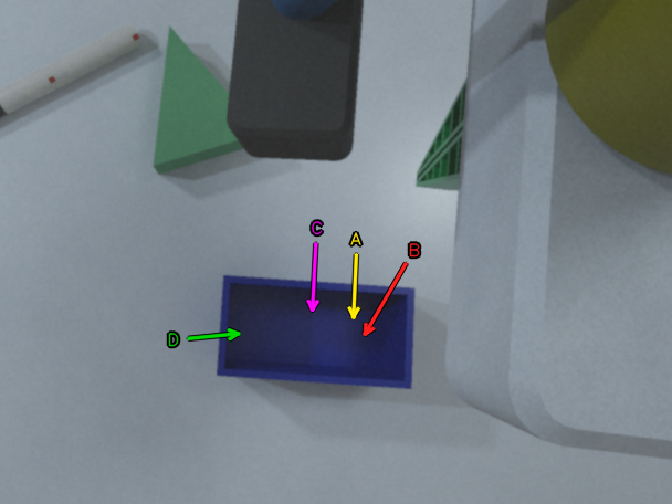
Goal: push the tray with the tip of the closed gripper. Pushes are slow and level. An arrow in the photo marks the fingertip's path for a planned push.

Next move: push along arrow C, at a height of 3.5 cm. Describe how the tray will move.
It slides along with almost no turn.
